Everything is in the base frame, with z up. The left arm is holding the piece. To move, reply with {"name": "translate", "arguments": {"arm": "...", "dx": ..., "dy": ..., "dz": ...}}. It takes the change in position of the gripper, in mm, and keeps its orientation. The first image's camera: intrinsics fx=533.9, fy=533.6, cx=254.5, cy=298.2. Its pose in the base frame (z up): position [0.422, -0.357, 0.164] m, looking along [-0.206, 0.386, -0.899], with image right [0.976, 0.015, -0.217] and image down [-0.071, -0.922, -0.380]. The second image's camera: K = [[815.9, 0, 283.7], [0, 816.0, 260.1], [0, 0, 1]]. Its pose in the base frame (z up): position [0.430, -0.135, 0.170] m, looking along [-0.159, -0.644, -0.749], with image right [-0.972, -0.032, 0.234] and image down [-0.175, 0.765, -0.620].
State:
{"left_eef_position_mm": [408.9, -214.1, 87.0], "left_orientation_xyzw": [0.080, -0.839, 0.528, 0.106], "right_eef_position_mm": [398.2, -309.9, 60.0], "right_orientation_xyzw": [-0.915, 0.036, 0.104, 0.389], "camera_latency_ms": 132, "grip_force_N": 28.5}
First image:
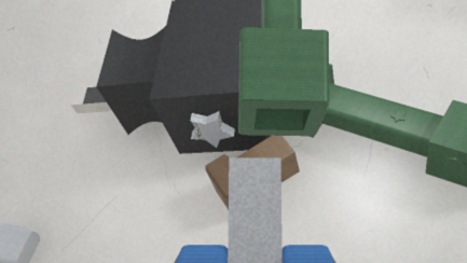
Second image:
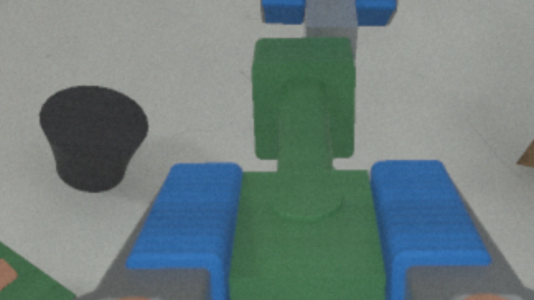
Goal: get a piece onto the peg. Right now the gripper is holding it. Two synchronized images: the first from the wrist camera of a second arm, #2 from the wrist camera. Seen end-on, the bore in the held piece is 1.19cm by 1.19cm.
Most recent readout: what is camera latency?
132 ms
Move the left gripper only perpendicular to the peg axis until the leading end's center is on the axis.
{"name": "translate", "arguments": {"arm": "left", "dx": -5.7, "dy": -0.2, "dz": 2.2}}
